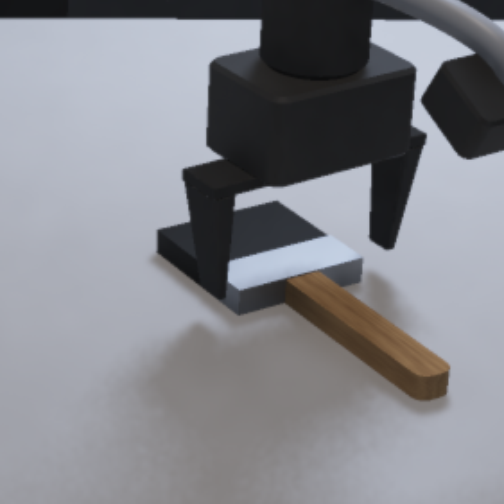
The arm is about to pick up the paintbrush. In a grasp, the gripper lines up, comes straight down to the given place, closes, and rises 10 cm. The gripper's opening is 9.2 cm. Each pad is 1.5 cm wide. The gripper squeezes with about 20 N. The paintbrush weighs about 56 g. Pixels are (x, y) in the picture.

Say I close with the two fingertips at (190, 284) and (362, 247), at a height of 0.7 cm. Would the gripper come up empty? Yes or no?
No
